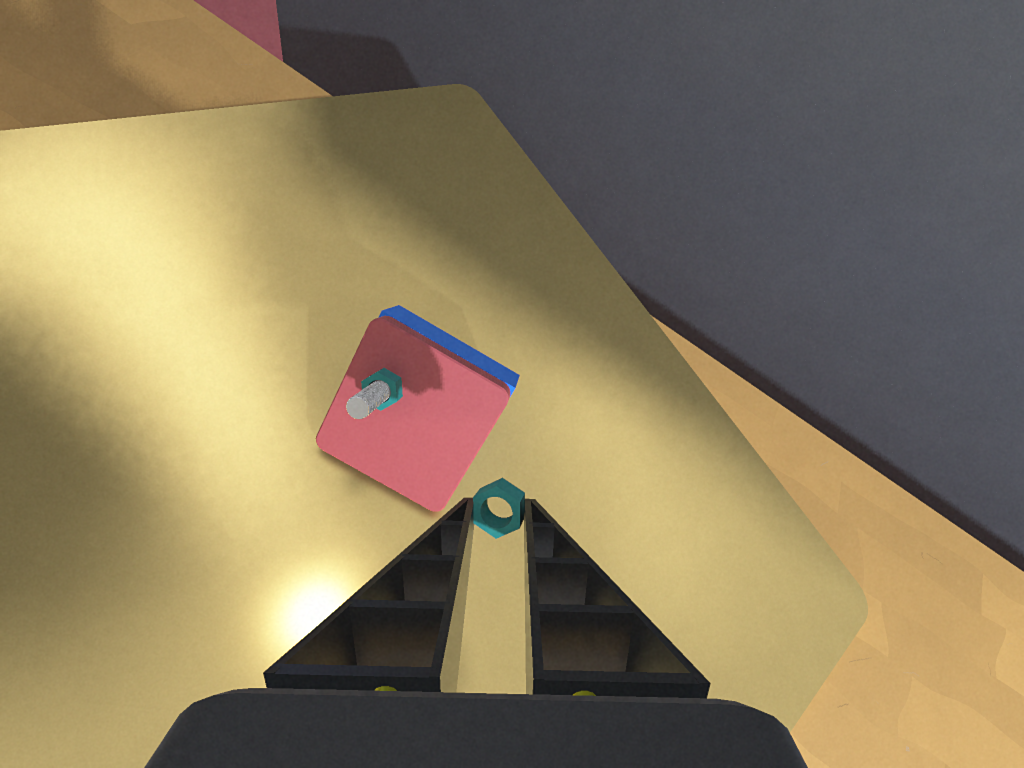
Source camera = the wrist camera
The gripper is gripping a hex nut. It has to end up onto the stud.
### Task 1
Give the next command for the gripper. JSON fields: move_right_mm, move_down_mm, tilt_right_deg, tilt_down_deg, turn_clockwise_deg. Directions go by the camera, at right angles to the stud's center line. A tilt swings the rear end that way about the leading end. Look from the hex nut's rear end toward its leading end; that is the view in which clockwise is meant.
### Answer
{"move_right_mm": -62.5, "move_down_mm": -23.1, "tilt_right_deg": 7, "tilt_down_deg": 7, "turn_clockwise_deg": 0}
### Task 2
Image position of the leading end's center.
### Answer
(502, 502)
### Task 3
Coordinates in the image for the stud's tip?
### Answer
(357, 408)
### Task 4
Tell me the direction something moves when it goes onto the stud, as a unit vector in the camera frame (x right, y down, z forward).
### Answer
[0.10, -0.27, 0.96]
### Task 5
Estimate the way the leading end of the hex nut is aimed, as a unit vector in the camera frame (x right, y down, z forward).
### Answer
[0.22, -0.15, 0.96]
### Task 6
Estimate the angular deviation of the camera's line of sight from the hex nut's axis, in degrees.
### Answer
27°
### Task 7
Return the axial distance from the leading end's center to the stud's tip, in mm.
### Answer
27.6 mm
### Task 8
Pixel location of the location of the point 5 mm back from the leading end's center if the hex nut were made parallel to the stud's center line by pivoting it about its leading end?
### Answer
(500, 510)
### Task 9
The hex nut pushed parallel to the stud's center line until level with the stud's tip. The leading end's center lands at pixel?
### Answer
(510, 467)
